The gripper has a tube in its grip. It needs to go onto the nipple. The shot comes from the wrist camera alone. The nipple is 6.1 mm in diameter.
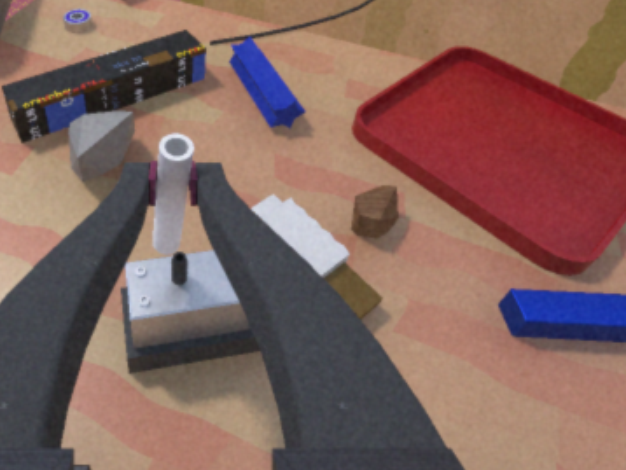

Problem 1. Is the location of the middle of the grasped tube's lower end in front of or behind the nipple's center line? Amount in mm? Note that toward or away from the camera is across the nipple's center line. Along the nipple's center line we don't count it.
0 mm
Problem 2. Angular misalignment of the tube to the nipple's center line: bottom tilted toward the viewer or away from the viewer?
Away
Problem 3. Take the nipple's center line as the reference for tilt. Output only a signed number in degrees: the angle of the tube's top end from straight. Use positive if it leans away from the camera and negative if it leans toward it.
-4
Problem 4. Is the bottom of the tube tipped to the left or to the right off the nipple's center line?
Left
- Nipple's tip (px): (179, 257)
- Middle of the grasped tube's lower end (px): (166, 242)
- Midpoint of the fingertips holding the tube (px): (173, 172)
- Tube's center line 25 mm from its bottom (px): (170, 201)
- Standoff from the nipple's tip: 9 mm
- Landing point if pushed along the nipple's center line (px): (166, 257)
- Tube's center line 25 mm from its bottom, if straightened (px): (165, 195)
